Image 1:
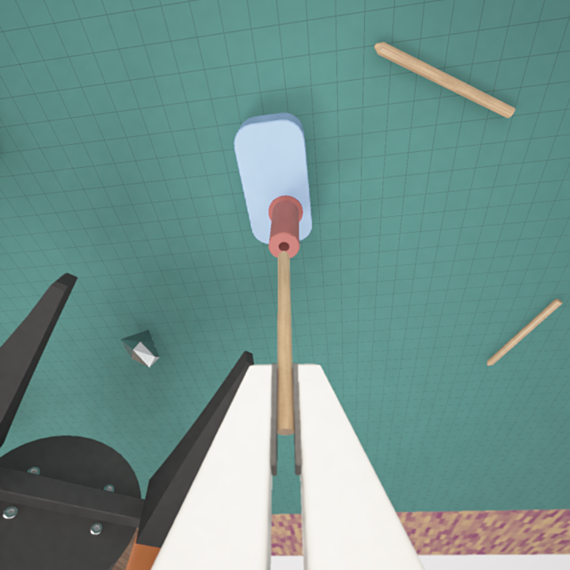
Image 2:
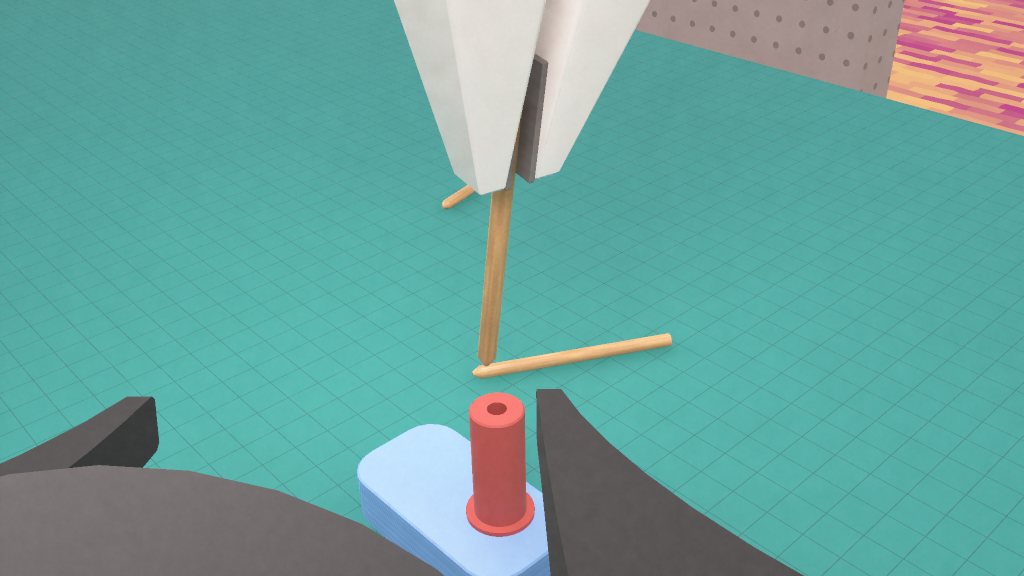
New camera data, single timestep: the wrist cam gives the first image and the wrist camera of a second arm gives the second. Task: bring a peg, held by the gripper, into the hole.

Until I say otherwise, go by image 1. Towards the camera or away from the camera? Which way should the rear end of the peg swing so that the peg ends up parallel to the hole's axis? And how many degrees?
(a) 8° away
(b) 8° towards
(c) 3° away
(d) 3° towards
b
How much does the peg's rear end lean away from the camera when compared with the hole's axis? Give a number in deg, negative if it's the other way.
+8
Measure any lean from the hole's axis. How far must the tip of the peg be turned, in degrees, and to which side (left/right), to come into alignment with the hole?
2 degrees, right
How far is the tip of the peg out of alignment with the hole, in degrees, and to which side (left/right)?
2 degrees, left
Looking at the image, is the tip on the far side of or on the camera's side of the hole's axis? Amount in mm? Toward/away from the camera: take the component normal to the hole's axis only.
3.9 mm to the camera's side
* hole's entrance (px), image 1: (284, 246)
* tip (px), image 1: (283, 252)
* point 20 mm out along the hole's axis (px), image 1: (282, 276)
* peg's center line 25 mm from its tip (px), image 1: (284, 302)
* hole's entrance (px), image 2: (496, 408)
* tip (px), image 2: (486, 364)
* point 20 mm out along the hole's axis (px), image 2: (494, 335)
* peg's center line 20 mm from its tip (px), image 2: (492, 293)
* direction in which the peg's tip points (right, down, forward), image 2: [-0.09, 0.80, 0.60]
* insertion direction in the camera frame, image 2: [0.02, 0.85, 0.52]
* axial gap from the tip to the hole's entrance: 10.0 mm
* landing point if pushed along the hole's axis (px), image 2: (487, 400)
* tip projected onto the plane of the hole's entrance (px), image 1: (284, 238)
